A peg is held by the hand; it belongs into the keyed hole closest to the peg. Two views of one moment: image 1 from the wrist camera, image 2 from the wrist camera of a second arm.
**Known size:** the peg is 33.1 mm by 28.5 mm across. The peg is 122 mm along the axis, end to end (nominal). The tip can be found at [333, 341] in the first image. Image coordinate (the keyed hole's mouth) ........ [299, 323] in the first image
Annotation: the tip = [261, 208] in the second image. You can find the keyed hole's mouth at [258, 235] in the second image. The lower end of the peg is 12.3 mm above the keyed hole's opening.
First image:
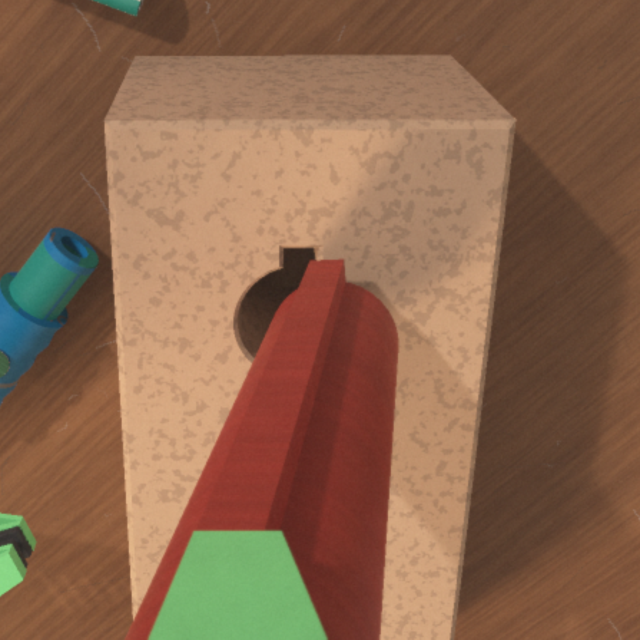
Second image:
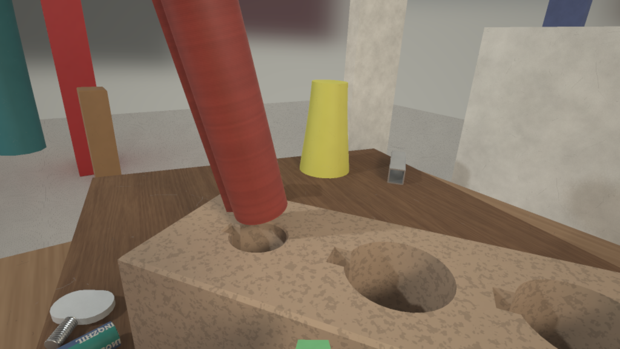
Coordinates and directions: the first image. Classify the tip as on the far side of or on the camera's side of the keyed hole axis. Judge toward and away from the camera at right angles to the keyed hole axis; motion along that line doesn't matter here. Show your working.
The first image: tip at [333, 341], keyed hole at [299, 323]
The second image: tip at [261, 208], keyed hole at [258, 235]
Let g be the gap along the axis, d the offset away from the first image's camera, and s the offset to the right in the first image
s ≈ 7.1 mm
In the first image it looks 4.9 mm out along the axis: 0.49 g + 0.87 d - 0.03 s = 4.9
In the second image it looks 14.1 mm out along the axis: 0.85 g - 0.18 d + 0.5 s = 14.1
Solving: g = 12.2 mm, d = -1.0 mm
Final answer: Camera's side
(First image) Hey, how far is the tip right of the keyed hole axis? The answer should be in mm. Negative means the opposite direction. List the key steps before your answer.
Tip at [333, 341], keyed hole at [299, 323]
Gap along the axis ≈ 12.3 mm
Pushed straight in, it lands at [328, 314]
Its miss has a component of 30.2 px right
Scale that way ≈ 4.27 px/mm
Offset = 30.2 / 4.27 = 7.1 mm
Final answer: 7.1
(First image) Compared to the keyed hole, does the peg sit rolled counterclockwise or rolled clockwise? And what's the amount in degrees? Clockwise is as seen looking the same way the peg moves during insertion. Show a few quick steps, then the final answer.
Across its tip, its midline runs from [270, 342] to [398, 340]
Matched to the keyed hole, that would run from [270, 336] to [398, 347]
So it's rolled about 6° counterclockwise
Final answer: 6 deg counterclockwise
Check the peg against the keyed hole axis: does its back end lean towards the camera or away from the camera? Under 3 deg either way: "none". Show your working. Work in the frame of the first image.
Tip at [333, 341]
50 mm back along its center line: [306, 449]
If it were straight, that would be at [362, 492]
The difference has a component of 44.3 px towards the camera
At about 4.84 px/mm, that's 44.3 / 4.84 = 9.2 mm
Its back end leans asin(9.2 / 50) = 11° that way, so its tip points away from the camera
Final answer: Towards
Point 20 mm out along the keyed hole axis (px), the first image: [305, 369]
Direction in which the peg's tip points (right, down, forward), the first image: [0.20, -0.22, 0.95]
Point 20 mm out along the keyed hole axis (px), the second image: [258, 200]
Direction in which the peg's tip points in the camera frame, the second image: [0.17, 0.86, 0.47]
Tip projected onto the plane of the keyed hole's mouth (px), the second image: [261, 228]
